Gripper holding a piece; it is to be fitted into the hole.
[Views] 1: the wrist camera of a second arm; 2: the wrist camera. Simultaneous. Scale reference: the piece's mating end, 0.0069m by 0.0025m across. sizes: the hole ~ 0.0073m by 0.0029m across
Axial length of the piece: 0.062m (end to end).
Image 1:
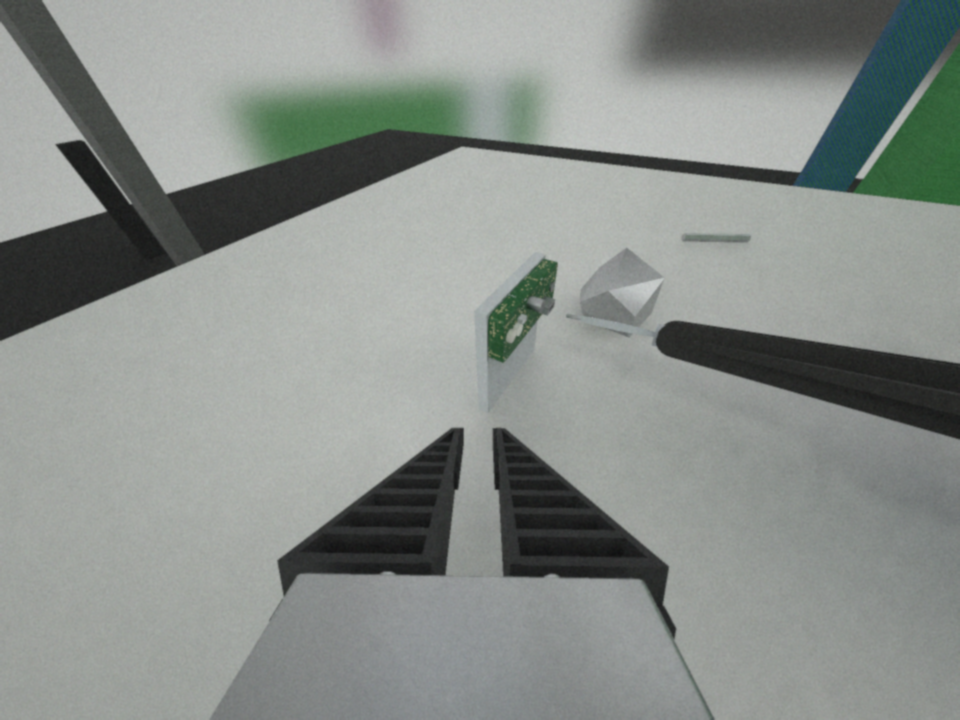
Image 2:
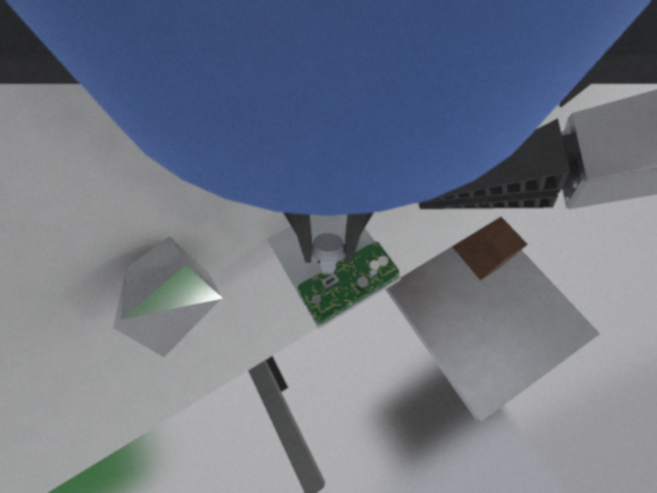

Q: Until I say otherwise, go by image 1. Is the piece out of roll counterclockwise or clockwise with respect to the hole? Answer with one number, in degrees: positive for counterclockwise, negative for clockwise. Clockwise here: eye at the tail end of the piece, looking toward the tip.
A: -34

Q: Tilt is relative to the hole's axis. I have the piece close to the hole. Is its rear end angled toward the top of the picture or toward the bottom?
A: Top

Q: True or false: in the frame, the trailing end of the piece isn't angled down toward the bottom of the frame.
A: True

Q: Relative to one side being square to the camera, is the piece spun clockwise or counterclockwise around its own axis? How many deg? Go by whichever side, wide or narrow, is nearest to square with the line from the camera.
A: Unclear from this view: somewhere between 23 degrees clockwise and 18 degrees counterclockwise. A closer look or another angle would help.

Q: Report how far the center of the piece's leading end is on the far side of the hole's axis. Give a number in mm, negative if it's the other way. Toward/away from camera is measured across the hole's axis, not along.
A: 1.1

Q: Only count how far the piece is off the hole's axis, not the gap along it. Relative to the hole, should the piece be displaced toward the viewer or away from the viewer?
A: Toward the viewer

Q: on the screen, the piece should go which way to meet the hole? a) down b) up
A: b
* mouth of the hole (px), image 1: [551, 307]
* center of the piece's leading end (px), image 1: [567, 315]
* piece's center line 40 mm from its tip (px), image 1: [638, 331]
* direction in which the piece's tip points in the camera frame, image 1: [-0.85, -0.27, 0.46]
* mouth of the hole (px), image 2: [330, 280]
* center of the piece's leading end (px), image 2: [328, 273]
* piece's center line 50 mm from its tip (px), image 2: [328, 249]
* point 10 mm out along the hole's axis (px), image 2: [329, 276]
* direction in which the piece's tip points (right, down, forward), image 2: [0.00, 0.32, 0.95]
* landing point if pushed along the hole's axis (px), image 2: [328, 278]
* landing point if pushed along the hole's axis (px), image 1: [551, 310]

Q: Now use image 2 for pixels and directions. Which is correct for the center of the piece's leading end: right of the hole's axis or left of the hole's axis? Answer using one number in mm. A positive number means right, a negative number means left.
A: -0.8

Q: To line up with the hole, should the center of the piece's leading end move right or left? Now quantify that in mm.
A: right, 0.8 mm
